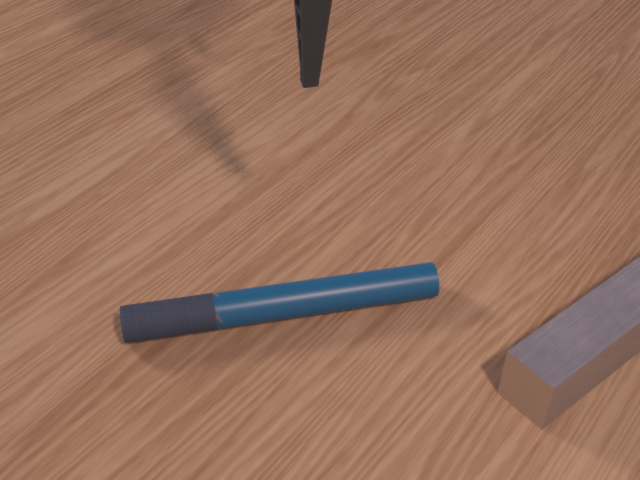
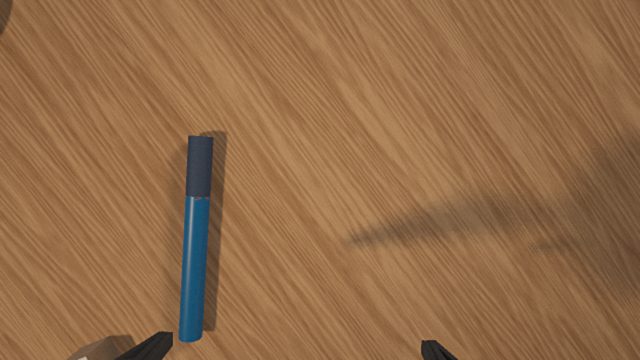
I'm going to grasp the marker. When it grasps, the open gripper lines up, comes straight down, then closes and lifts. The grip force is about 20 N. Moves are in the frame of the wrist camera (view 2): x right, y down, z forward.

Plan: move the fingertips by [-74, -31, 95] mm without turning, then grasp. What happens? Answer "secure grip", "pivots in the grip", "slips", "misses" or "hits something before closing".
secure grip

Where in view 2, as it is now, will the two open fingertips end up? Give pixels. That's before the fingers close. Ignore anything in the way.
[123, 231] and [274, 236]

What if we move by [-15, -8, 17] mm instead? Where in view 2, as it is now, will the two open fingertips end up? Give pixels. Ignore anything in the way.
[157, 305] and [378, 312]

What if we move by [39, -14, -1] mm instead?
[266, 305] and [516, 313]
